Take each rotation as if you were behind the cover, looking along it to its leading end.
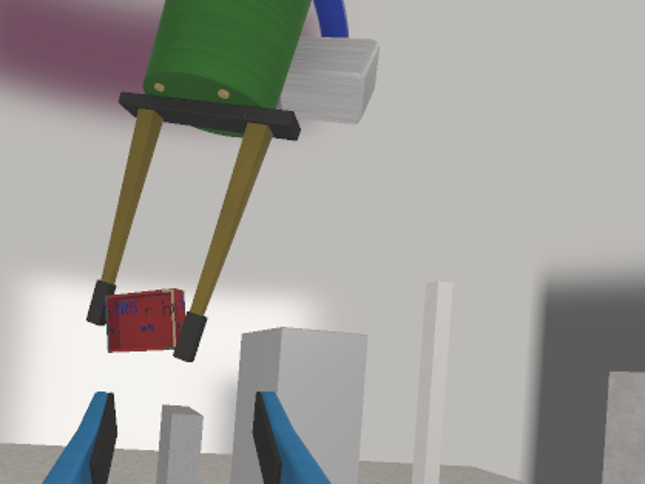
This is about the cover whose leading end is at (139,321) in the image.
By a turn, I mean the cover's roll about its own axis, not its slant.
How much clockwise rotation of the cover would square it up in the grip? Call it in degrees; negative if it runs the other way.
-22
